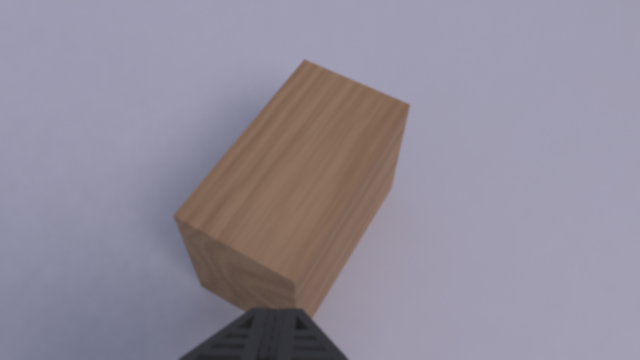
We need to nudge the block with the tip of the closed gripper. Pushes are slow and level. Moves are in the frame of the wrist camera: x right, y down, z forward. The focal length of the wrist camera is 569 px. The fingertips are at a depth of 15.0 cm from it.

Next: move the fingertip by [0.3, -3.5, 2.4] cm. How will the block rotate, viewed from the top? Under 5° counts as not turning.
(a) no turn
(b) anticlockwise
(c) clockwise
a

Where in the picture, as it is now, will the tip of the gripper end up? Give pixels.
[293, 188]

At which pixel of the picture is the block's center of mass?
[301, 199]

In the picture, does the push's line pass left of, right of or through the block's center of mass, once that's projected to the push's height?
Through it

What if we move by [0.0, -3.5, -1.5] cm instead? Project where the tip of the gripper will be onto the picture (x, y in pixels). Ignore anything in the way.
[272, 191]

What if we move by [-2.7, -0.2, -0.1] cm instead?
[173, 316]
